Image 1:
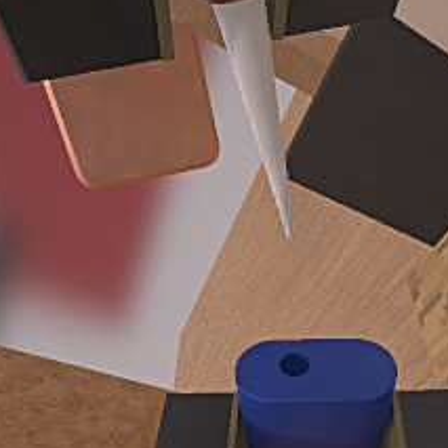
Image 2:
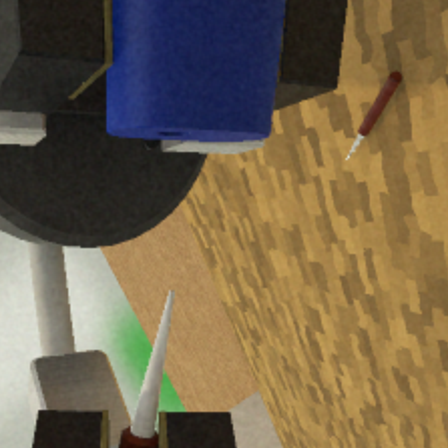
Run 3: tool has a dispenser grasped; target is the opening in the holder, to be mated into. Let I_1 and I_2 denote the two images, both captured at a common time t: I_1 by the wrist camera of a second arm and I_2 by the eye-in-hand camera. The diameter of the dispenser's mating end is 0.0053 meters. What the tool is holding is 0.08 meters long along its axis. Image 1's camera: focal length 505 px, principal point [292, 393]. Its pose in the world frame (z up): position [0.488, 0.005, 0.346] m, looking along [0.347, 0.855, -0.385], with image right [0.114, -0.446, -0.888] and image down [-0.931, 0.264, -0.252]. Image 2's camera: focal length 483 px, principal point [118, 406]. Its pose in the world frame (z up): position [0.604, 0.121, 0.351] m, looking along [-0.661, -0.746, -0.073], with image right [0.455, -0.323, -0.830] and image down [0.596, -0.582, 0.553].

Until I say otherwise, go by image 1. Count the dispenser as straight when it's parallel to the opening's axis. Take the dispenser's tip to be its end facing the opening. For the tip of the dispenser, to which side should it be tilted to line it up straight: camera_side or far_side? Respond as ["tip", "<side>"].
["tip", "camera_side"]

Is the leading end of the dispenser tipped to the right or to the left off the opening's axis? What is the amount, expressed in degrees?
right, 8 degrees

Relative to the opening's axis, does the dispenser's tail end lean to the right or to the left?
left

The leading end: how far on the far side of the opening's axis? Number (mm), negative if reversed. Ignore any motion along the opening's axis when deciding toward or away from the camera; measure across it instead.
2

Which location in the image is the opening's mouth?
[295, 364]

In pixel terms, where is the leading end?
[291, 236]

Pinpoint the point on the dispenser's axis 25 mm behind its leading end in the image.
[249, 49]

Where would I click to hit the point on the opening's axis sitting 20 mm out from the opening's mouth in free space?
[291, 279]

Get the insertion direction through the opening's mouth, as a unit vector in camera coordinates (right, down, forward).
[0.03, 0.61, 0.79]

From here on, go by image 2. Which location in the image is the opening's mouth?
[173, 133]

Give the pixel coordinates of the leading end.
[172, 290]

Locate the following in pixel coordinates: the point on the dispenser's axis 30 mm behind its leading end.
[142, 429]

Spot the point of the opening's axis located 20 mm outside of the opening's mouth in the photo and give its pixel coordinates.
[168, 255]

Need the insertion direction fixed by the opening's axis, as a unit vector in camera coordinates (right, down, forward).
[0.01, -0.92, -0.39]

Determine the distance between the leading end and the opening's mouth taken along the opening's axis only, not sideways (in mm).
26 mm

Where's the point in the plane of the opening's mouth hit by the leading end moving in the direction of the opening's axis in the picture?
[180, 132]

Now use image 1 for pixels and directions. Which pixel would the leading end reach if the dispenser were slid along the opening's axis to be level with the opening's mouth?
[295, 355]
